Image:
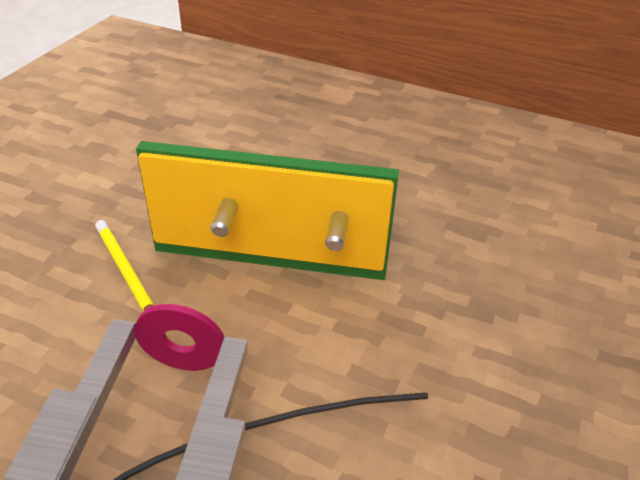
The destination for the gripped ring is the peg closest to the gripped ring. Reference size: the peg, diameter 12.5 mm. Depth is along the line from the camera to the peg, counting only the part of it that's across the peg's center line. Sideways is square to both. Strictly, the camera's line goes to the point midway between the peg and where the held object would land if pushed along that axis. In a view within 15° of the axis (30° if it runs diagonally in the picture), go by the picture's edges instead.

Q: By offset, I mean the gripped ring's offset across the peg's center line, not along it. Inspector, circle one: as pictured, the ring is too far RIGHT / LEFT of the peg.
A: Right
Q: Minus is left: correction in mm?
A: -3.1 mm
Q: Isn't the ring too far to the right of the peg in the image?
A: Yes
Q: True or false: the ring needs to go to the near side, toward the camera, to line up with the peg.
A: True
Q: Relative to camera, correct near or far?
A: Near
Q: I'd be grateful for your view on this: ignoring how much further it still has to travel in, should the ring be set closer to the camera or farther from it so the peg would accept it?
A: closer
